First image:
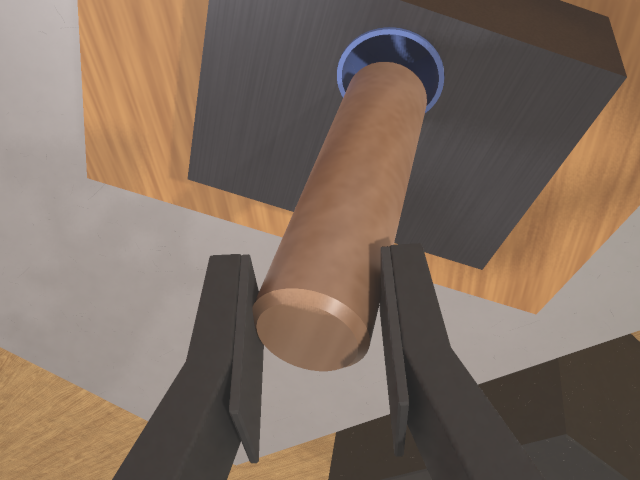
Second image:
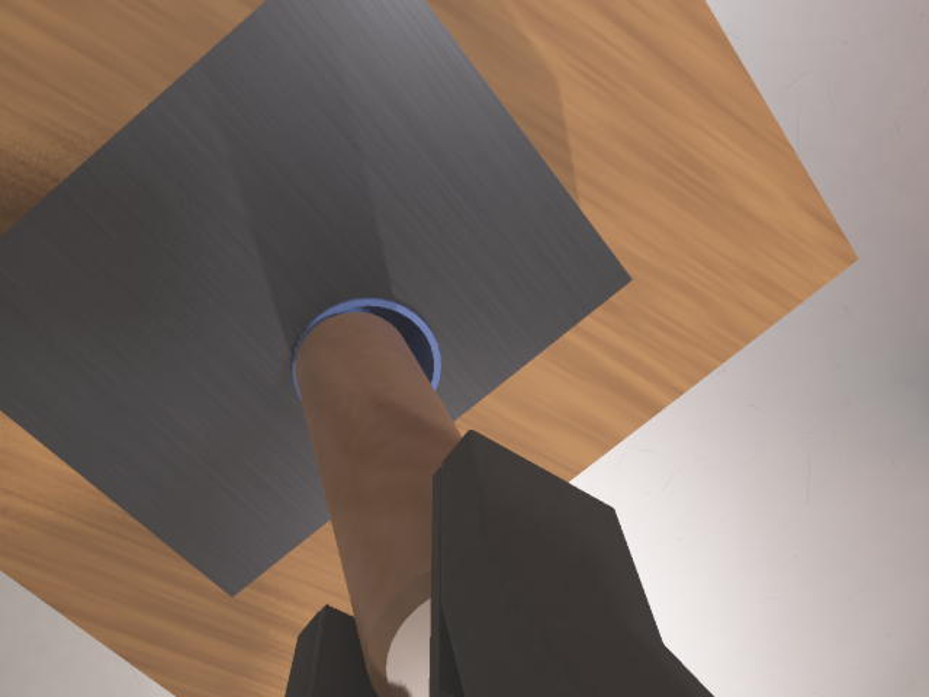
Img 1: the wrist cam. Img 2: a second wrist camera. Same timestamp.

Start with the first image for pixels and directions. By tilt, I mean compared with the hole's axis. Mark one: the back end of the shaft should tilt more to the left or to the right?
right
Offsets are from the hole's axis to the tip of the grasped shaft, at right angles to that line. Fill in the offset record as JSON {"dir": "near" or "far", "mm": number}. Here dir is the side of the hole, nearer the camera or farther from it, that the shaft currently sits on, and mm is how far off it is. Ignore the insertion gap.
{"dir": "far", "mm": 4.5}
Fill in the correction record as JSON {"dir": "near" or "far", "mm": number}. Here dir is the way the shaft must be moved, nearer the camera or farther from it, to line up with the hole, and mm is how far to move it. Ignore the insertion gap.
{"dir": "near", "mm": 4.5}
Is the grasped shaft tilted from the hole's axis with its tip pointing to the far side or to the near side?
Far side
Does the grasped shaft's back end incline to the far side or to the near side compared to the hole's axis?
Near side
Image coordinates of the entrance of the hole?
(389, 79)
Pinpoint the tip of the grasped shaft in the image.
(387, 96)
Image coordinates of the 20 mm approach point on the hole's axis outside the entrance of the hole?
(383, 117)
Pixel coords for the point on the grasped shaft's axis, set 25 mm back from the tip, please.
(372, 139)
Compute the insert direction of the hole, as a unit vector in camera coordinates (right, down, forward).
[0.17, -0.72, 0.67]
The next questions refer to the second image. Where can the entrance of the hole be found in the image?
(367, 369)
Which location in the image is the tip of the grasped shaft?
(352, 363)
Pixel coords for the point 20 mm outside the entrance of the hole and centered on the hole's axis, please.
(374, 407)
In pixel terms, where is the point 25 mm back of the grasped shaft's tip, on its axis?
(371, 409)
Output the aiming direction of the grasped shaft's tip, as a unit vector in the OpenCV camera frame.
[-0.27, -0.35, 0.90]
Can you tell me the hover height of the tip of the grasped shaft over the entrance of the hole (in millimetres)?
2.5
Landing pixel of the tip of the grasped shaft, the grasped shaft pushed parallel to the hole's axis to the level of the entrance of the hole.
(351, 358)
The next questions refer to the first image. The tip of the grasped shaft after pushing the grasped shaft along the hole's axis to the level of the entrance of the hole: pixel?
(388, 91)
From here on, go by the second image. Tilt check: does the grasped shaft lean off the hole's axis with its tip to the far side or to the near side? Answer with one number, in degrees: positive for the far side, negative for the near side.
1
